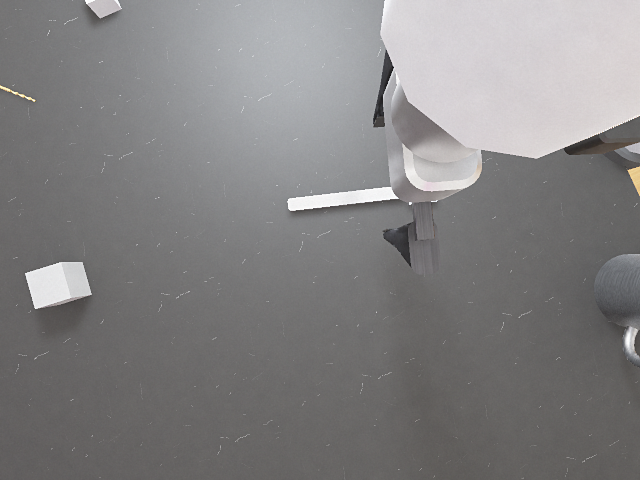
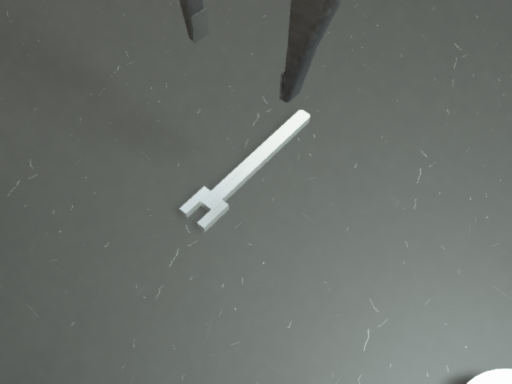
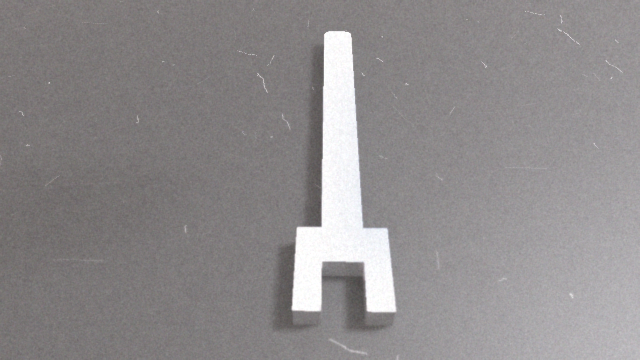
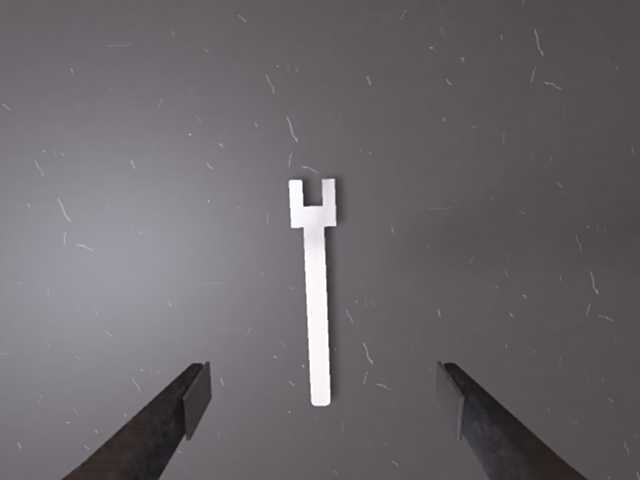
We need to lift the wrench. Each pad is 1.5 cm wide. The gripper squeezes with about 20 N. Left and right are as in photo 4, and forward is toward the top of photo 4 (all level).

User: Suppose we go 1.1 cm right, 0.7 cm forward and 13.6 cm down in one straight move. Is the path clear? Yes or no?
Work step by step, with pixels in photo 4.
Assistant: Path of the gripper's tip: (323, 379) to (338, 271)
Height above the table: 12.5 cm to -1.1 cm
After 12.7 cm, a finger hits the table at (278, 265).
Answer: No
